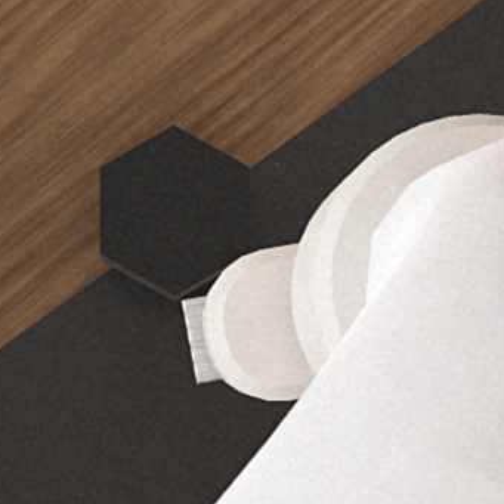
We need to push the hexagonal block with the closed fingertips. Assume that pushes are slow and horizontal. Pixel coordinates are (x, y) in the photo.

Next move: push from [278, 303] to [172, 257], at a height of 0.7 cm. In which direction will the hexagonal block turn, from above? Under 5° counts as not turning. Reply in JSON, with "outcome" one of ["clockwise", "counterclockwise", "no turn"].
{"outcome": "clockwise"}
